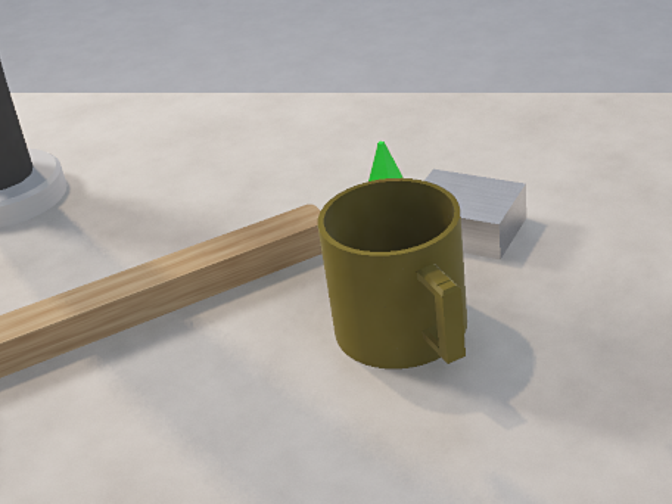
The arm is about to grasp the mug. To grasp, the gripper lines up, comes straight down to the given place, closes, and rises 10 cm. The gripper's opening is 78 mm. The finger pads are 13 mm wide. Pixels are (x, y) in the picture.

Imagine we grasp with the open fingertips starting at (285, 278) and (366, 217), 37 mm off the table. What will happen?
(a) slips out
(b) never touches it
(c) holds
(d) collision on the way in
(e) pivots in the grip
b
